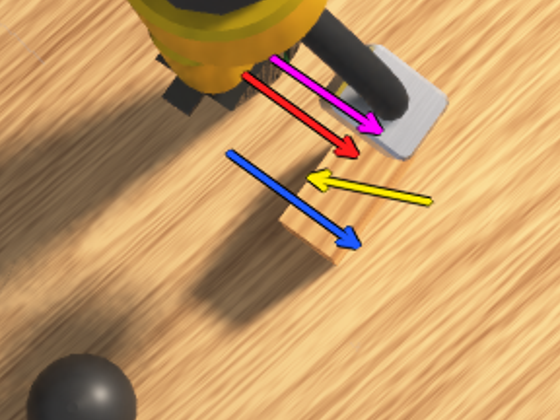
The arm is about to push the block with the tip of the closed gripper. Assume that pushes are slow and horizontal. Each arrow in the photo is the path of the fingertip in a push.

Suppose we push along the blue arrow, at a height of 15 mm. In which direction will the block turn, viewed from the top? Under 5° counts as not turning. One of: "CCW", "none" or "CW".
CCW
